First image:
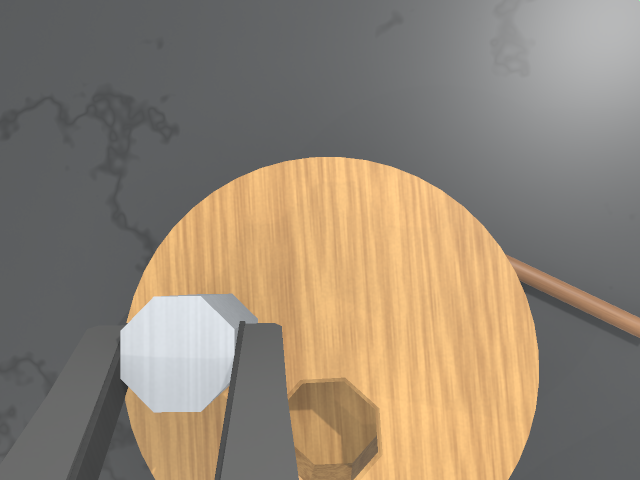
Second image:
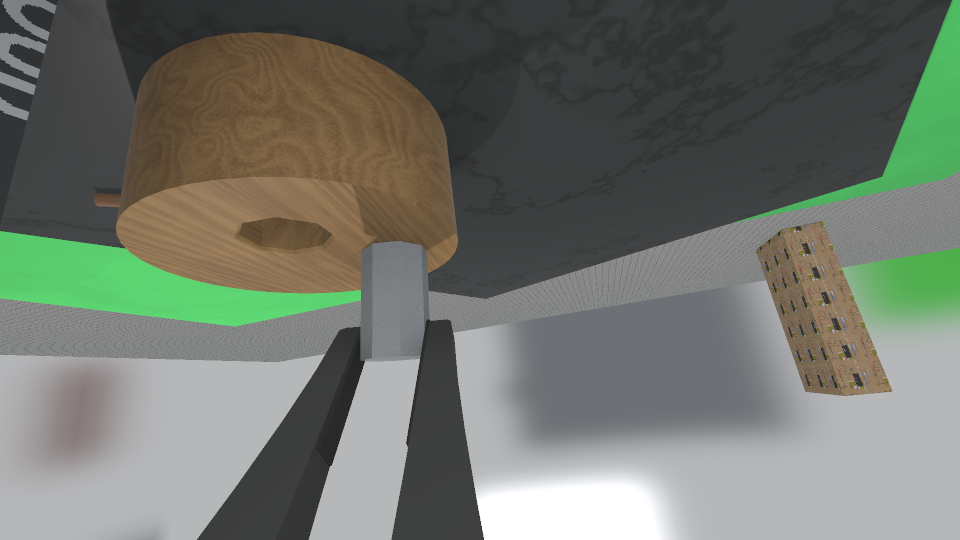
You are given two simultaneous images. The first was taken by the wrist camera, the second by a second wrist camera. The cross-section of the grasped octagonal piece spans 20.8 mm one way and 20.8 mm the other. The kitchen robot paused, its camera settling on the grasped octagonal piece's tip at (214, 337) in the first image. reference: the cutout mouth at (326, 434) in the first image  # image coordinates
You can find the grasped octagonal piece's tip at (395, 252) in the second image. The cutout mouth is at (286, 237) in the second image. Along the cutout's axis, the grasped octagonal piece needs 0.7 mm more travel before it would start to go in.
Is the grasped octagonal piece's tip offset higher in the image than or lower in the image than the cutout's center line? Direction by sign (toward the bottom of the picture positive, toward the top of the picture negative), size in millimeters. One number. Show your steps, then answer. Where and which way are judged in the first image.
Tip at (214, 337), cutout at (326, 434)
Gap along the axis ≈ 0.7 mm
Pushed straight in, it lands at (215, 337)
Its miss has a component of 94.9 px toward the top of the picture
Scale that way ≈ 4.29 px/mm
Offset = 94.9 / 4.29 = 22.1 mm
Answer: -22.1
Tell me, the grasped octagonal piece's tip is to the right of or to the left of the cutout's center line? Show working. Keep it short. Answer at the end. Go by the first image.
Tip at (214, 337), cutout at (326, 434)
Gap along the axis ≈ 0.7 mm
Pushed straight in, it lands at (215, 337)
Its miss has a component of 111.2 px to the left
Scale that way ≈ 4.21 px/mm
Offset = 111.2 / 4.21 = 26.4 mm
Answer: left
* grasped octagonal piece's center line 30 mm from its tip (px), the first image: (185, 350)
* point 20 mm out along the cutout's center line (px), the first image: (319, 457)
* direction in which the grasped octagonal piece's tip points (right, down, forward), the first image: [0.03, 0.07, 1.00]
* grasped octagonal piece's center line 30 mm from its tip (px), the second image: (396, 338)
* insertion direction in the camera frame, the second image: [-0.12, -0.95, 0.28]
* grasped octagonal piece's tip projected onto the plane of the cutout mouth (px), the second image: (394, 250)
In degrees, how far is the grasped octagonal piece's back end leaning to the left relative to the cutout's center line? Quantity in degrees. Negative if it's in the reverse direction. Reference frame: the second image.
2
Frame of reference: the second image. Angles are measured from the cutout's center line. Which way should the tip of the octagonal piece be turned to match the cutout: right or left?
Left
